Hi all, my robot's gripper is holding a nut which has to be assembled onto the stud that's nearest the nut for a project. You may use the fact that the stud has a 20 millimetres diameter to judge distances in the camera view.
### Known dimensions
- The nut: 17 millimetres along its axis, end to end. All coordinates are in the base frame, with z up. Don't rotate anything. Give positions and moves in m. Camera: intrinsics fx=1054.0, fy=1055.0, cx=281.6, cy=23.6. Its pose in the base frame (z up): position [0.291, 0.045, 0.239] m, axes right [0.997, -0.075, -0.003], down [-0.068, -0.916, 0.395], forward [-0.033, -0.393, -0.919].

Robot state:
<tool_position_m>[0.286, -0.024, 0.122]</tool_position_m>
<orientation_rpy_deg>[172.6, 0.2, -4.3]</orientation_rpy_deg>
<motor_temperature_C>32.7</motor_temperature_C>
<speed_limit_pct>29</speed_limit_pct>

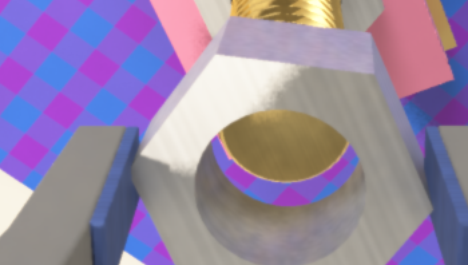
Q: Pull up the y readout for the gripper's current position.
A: -0.024 m
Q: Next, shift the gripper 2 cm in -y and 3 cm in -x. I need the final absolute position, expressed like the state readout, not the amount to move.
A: [0.256, -0.044, 0.122]
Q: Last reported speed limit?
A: 29%
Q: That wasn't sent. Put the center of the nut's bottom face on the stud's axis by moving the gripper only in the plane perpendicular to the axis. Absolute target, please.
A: [0.286, -0.026, 0.122]
